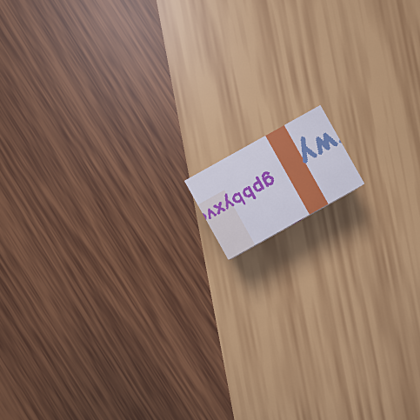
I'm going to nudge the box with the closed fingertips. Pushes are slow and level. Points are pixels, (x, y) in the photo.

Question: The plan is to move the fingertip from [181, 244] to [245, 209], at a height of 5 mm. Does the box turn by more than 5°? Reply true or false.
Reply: false
